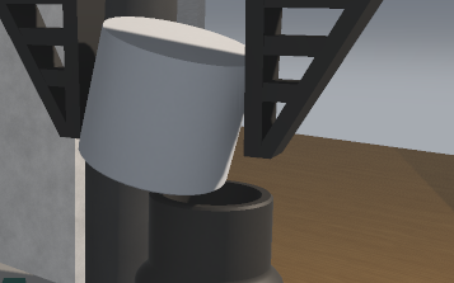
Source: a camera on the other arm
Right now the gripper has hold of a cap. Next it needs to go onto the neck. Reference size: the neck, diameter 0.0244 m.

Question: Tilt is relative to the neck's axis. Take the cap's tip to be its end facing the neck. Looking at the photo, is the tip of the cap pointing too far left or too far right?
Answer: It's pointing too far left.

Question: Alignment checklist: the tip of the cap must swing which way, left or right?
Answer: right

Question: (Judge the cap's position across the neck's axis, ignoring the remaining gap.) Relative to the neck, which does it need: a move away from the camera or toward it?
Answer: away

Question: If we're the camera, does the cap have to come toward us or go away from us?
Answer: away from us

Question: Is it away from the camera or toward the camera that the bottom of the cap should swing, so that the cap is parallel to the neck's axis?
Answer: toward

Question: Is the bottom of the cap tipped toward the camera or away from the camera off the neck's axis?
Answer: away

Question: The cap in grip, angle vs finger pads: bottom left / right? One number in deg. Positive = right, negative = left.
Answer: -15

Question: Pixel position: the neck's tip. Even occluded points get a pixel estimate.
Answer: (210, 192)

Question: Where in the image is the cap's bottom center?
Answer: (152, 160)

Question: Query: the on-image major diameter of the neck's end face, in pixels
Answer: 119 px

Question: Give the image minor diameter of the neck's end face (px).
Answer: 29 px

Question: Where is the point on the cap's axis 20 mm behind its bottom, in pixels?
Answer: (175, 63)

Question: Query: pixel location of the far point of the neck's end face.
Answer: (209, 178)

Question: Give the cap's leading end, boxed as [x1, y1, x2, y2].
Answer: [78, 130, 226, 196]

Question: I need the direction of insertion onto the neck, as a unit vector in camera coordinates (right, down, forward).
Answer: [-0.01, 0.99, 0.14]

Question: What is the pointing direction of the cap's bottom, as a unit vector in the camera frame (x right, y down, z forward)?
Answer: [-0.21, 0.92, 0.32]

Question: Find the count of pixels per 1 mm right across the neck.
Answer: 5.1

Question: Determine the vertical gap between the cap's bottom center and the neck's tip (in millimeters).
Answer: 6.7 mm

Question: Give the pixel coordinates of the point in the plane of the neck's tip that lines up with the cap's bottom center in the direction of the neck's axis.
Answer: (151, 194)
